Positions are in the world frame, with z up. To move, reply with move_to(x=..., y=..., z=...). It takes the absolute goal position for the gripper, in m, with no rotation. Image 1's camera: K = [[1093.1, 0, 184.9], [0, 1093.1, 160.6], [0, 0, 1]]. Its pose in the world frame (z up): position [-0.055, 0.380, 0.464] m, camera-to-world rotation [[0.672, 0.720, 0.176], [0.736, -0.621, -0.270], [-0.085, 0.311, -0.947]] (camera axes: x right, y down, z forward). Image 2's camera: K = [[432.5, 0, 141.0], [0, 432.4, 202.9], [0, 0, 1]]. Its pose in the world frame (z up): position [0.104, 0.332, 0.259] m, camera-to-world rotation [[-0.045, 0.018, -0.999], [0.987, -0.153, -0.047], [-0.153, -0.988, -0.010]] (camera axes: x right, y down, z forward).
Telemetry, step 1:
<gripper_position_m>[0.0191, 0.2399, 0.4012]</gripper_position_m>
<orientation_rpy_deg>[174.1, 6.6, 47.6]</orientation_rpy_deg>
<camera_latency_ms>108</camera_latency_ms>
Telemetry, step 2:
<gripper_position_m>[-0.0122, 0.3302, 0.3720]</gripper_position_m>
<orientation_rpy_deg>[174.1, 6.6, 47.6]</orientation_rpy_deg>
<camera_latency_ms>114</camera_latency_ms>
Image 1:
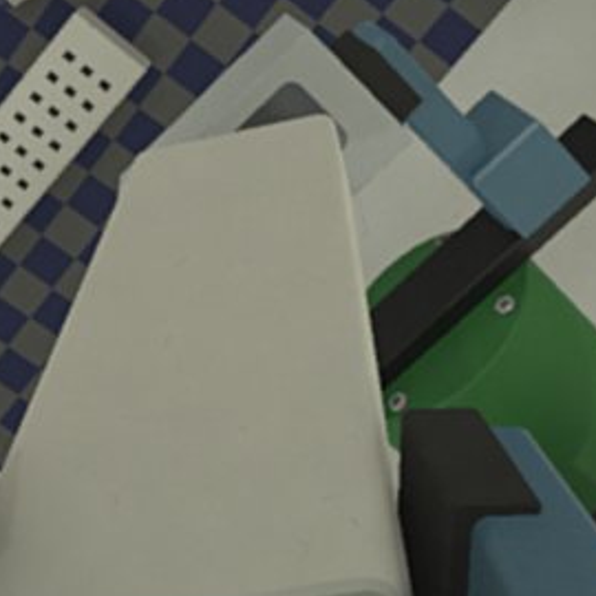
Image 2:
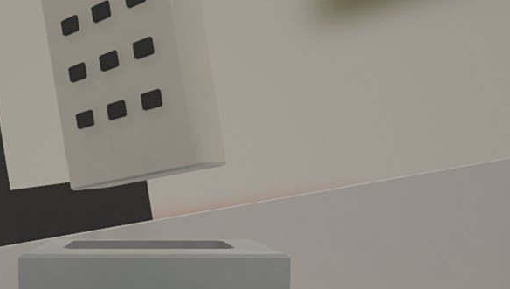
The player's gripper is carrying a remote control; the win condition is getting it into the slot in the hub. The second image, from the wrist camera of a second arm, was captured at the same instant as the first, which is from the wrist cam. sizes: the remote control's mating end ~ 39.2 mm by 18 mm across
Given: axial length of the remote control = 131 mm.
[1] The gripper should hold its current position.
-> move_to(x=-0.0122, y=0.3302, z=0.3720)
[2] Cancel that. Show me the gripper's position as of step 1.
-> [0.0191, 0.2399, 0.4012]
